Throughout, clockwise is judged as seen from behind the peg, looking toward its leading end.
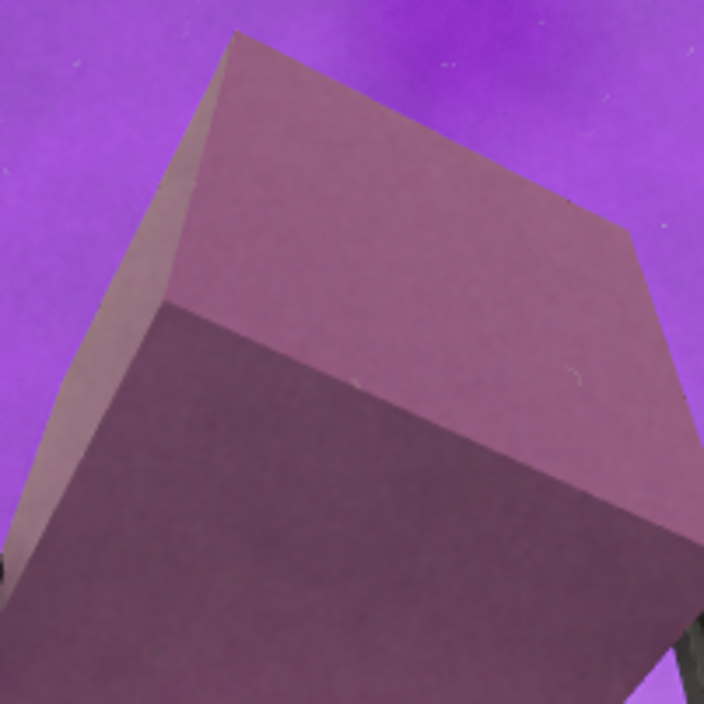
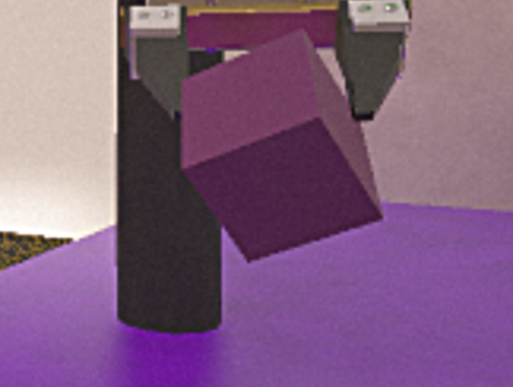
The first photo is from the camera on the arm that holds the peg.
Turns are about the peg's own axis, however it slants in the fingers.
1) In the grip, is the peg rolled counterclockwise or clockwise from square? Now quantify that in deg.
28° clockwise
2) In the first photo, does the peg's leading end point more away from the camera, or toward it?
away
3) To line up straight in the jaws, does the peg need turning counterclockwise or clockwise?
counterclockwise
